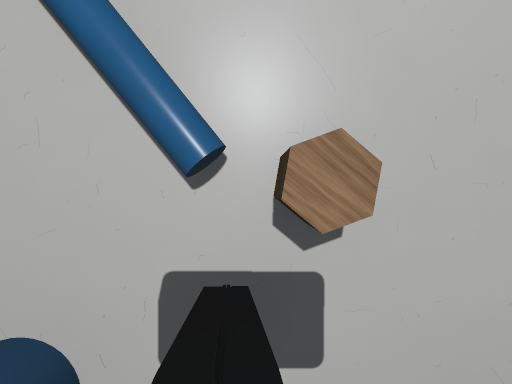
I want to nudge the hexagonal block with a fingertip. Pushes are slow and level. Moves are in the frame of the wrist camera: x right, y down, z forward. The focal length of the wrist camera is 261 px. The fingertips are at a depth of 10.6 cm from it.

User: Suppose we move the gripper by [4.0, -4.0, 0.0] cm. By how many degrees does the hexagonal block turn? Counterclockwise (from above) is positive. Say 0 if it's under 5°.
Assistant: 37

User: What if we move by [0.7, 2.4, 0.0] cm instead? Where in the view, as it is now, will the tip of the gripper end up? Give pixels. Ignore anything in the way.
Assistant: [244, 354]

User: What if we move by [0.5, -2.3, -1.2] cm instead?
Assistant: [237, 246]
